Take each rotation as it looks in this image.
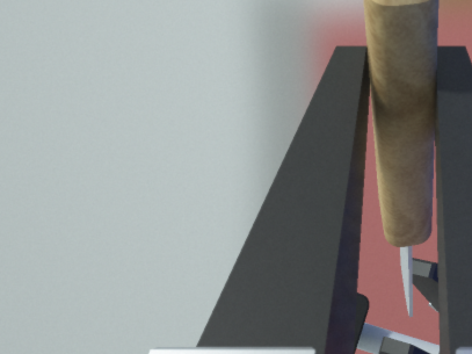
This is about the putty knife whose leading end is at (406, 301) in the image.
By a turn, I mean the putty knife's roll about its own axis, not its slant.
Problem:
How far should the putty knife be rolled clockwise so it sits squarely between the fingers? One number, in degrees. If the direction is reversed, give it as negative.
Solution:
10.4
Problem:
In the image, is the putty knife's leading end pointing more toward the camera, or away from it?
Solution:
away
